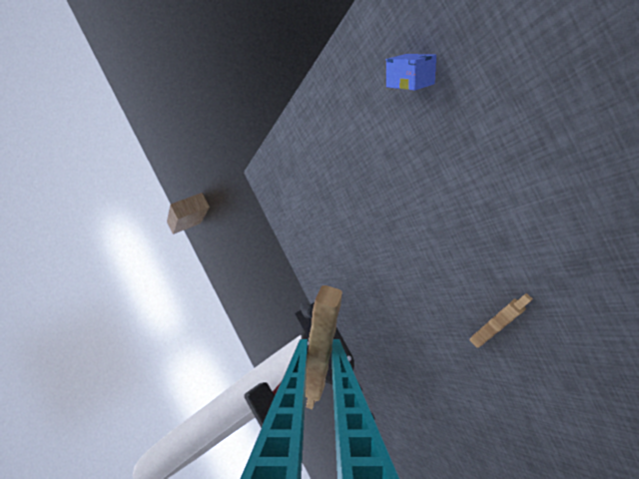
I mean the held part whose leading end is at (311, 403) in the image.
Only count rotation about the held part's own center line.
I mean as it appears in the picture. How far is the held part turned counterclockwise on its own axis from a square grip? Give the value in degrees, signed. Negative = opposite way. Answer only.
-18
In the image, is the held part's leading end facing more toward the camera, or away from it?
Away
